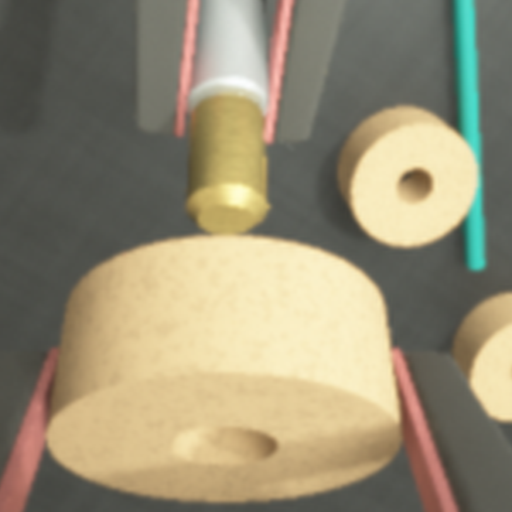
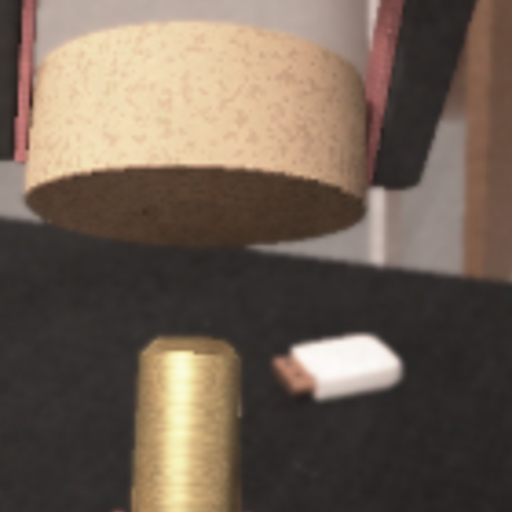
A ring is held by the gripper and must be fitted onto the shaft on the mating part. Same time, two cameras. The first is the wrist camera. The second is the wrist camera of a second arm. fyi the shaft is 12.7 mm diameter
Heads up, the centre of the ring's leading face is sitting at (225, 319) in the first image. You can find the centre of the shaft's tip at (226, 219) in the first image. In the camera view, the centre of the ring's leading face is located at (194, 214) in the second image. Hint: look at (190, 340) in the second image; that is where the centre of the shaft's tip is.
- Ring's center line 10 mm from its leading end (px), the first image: (225, 393)
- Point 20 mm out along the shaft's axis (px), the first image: (225, 347)
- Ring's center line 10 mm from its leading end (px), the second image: (197, 141)
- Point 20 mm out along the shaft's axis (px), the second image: (195, 185)
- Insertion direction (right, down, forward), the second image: [-0.04, 0.96, -0.26]
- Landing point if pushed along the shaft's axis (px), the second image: (190, 340)
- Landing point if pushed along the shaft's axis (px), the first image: (226, 219)
